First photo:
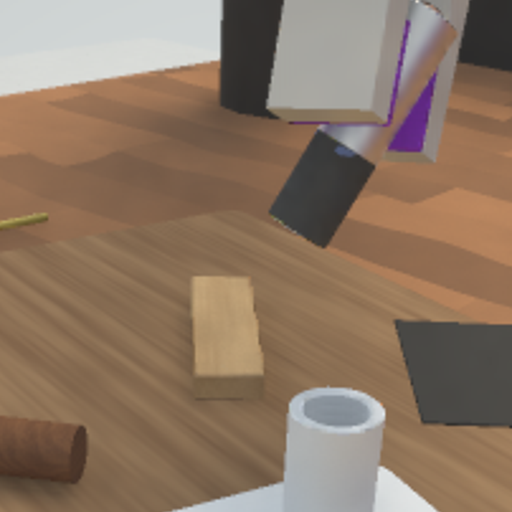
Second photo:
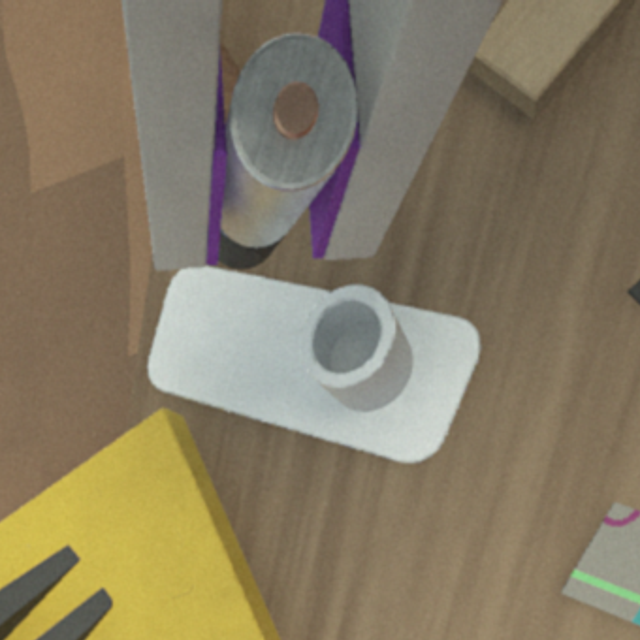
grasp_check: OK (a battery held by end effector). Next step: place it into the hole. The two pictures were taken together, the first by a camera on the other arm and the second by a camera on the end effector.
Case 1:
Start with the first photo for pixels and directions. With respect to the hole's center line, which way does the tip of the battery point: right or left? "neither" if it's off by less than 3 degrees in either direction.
left
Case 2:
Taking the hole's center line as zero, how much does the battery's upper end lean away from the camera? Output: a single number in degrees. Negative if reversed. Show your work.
If it were straight, the battery would be seen about 71° from end-on
It's seen about 87° from end-on
Its upper end leans 87 - 71 = 16° away from the camera, so its tip points toward the camera
So: 16
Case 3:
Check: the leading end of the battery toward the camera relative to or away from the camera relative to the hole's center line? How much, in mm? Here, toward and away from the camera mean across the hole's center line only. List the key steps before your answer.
The first photo: tip at (296, 231), hole at (336, 408)
The second photo: tip at (242, 225), hole at (345, 336)
Let g be the gap along the axis, d the offset away from the first photo's camera, and s the offset to the right in the first photo
s ≈ -12.0 mm
In the first photo it looks 36.3 mm out along the axis: 0.88 g + 0.47 d + 0.01 s = 36.3
In the second photo it looks -2.2 mm across the axis (right is positive): 1.0 d - 0.01 s = -2.2
Solving: g = 42.6 mm, d = -2.3 mm
So: toward, 2.3 mm
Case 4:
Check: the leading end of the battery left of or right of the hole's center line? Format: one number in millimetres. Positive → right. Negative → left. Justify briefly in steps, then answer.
Tip at (296, 231), hole at (336, 408)
Gap along the axis ≈ 42.6 mm
Pushed straight in, it lands at (285, 409)
Its miss has a component of 51.7 px left
Scale that way ≈ 4.32 px/mm
Offset = 51.7 / 4.32 = 12.0 mm
So: -12.0
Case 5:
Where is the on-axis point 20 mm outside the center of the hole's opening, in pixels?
(344, 329)
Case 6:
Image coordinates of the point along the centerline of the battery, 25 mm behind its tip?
(360, 125)
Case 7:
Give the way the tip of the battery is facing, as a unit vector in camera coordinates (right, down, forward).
[-0.53, 0.82, 0.23]
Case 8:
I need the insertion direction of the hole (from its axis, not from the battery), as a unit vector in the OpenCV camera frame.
[-0.06, 0.86, 0.50]
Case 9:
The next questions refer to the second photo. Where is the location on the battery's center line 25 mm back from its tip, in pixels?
(262, 182)
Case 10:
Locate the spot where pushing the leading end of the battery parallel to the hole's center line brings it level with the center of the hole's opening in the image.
(308, 306)
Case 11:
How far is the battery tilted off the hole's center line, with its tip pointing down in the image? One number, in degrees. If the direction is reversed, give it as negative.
-13
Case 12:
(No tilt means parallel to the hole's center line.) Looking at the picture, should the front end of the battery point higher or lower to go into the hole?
lower
